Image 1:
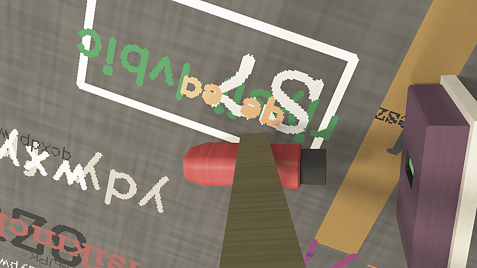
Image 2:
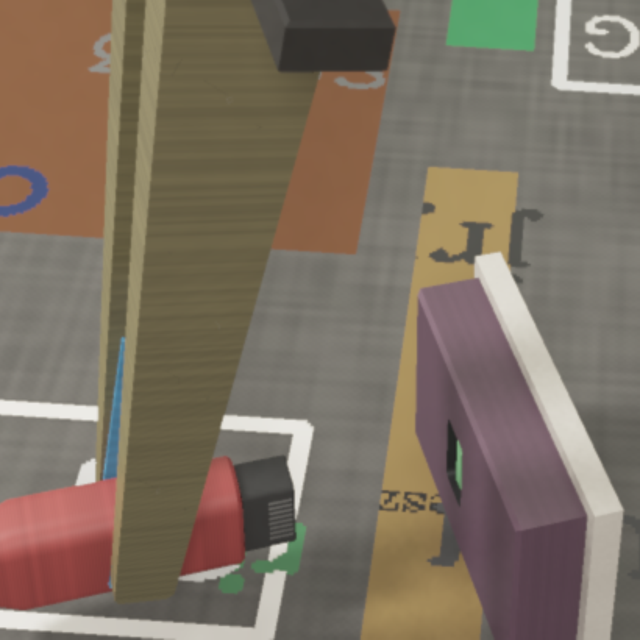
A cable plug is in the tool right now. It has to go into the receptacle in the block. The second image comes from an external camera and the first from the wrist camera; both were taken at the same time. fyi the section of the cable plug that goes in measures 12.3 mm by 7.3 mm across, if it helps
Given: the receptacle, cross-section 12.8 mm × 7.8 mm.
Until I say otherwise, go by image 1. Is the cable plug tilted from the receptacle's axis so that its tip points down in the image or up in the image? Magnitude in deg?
0°
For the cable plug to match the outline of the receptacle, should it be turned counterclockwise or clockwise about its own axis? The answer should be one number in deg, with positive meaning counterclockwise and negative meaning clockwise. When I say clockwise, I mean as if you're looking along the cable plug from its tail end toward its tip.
0
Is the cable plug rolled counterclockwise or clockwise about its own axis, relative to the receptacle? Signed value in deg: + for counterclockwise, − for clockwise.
0
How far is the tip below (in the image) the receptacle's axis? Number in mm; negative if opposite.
0
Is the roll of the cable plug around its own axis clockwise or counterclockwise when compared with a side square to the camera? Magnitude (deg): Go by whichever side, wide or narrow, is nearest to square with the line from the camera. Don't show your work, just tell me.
clockwise, 30°
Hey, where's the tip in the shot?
(326, 166)
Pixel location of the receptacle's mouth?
(409, 168)
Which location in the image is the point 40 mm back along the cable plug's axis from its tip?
(206, 163)
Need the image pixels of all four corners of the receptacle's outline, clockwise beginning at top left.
(407, 148), (414, 167), (411, 190), (405, 169)
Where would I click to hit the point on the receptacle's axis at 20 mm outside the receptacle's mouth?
(343, 167)
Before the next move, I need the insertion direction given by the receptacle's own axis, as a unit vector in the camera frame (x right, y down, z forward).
[0.98, 0.01, -0.19]
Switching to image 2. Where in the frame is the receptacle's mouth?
(454, 463)
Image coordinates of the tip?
(290, 497)
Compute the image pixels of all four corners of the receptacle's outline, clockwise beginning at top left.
(447, 415), (462, 451), (460, 510), (446, 473)
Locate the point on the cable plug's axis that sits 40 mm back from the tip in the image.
(17, 554)
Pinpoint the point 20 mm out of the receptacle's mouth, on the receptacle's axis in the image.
(326, 490)
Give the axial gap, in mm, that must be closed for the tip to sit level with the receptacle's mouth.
26 mm
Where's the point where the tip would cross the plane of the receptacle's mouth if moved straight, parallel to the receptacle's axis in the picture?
(454, 463)
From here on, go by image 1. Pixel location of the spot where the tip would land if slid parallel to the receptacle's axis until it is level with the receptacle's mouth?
(409, 168)
